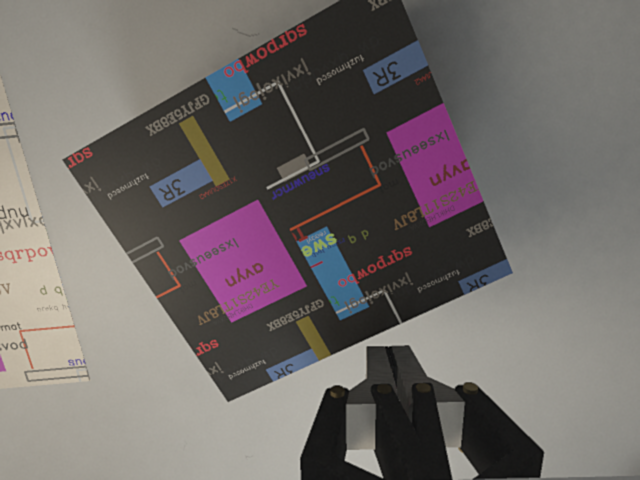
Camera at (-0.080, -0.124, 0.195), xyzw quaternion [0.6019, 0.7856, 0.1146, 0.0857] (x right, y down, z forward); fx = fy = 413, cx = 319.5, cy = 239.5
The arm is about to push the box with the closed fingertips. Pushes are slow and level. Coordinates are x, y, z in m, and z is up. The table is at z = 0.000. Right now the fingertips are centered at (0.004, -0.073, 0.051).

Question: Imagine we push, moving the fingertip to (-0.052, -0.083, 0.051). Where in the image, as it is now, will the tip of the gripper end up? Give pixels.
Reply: (406, 227)

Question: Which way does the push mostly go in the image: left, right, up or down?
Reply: up

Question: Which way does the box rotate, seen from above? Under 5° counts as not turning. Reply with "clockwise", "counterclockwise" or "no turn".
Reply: counterclockwise
